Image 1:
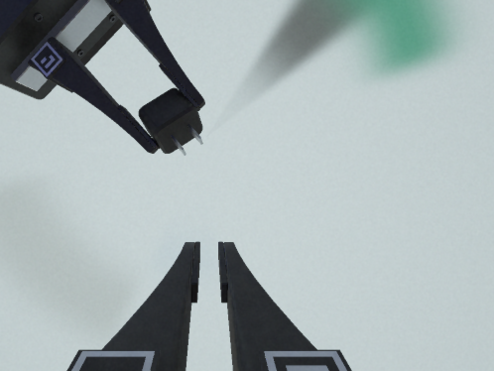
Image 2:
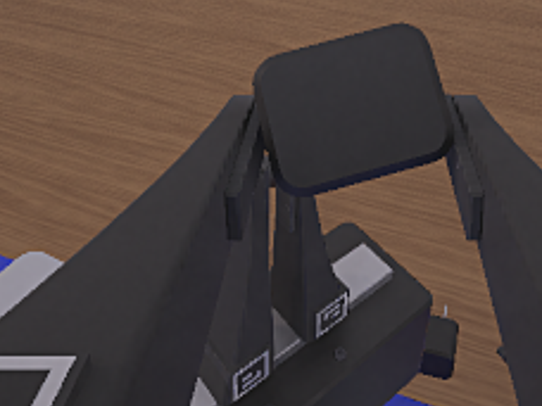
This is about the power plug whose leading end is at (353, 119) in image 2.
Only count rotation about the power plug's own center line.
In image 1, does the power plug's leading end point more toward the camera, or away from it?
Toward

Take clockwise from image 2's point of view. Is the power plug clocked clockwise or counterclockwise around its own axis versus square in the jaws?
Counterclockwise
